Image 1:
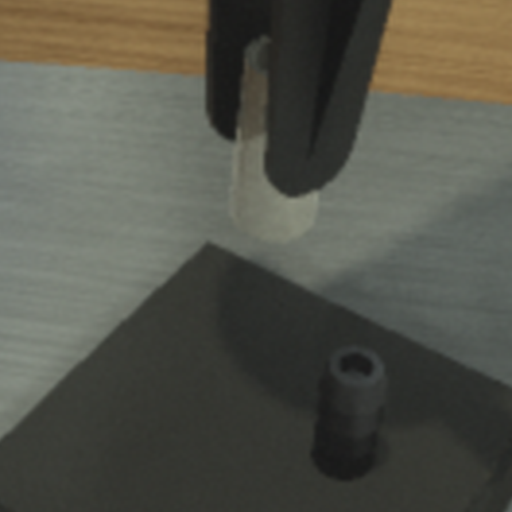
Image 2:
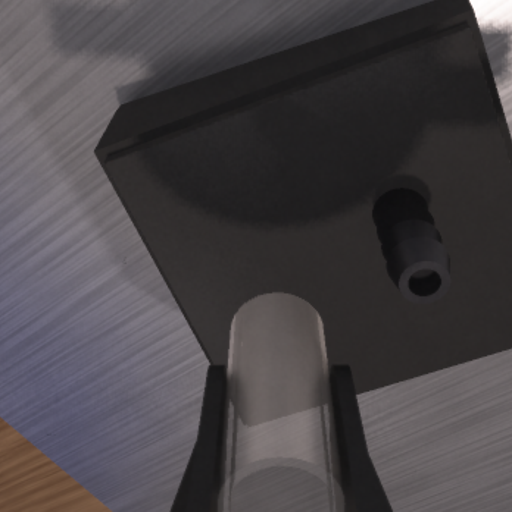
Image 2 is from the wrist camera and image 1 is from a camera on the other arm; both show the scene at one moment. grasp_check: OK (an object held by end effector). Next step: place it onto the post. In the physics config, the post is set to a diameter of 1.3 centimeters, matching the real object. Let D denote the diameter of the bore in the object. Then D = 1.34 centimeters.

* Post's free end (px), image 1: (356, 366)
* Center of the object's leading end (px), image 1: (272, 214)
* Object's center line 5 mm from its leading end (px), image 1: (274, 194)
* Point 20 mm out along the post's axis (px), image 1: (368, 288)
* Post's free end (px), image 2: (424, 282)
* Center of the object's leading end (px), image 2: (276, 330)
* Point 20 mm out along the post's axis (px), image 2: (450, 355)
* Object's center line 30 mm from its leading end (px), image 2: (280, 475)
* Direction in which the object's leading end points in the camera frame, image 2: [0.00, -0.34, 0.94]
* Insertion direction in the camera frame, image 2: [0.00, -0.37, 0.93]
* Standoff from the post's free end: 14.8 mm
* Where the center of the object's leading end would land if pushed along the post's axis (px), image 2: (276, 279)
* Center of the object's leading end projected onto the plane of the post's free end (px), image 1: (267, 272)
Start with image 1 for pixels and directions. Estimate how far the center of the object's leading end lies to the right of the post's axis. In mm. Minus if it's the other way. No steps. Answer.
-18.8
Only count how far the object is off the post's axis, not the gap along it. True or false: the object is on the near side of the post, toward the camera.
False
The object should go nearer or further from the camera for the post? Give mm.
Nearer, 22.4 mm.
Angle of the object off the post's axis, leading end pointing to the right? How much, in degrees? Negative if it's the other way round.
-2
